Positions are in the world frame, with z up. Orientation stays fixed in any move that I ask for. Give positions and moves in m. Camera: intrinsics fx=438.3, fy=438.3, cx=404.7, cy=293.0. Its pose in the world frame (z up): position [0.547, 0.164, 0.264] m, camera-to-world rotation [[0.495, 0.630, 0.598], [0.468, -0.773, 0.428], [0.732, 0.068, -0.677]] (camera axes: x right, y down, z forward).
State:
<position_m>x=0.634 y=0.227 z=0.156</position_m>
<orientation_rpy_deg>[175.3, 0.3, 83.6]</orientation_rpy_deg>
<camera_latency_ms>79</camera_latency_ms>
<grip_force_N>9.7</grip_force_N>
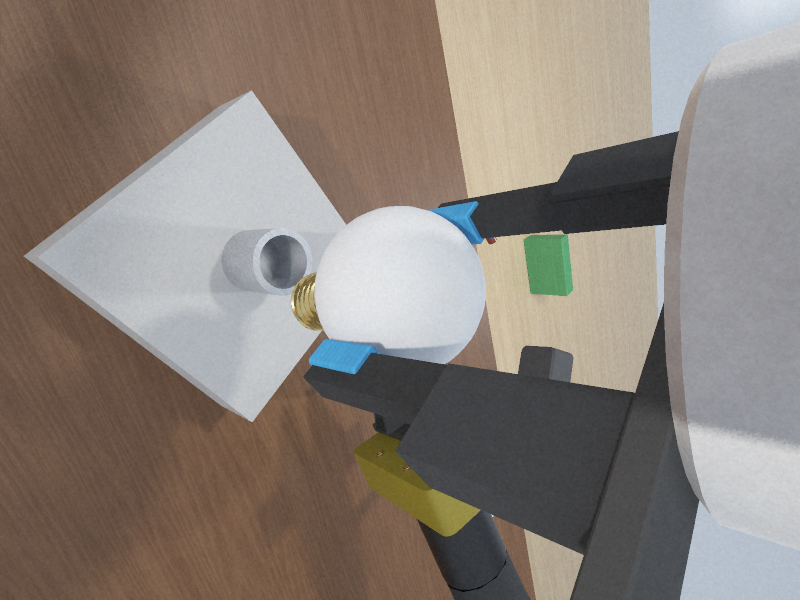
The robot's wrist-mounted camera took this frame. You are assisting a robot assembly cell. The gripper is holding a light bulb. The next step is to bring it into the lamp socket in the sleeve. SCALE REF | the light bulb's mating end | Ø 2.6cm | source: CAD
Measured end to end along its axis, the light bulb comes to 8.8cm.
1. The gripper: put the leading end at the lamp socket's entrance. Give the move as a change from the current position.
x=-0.008 y=0.015 z=-0.032
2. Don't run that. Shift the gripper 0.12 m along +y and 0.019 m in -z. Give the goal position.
x=0.634 y=0.347 z=0.137
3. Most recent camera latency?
79 ms
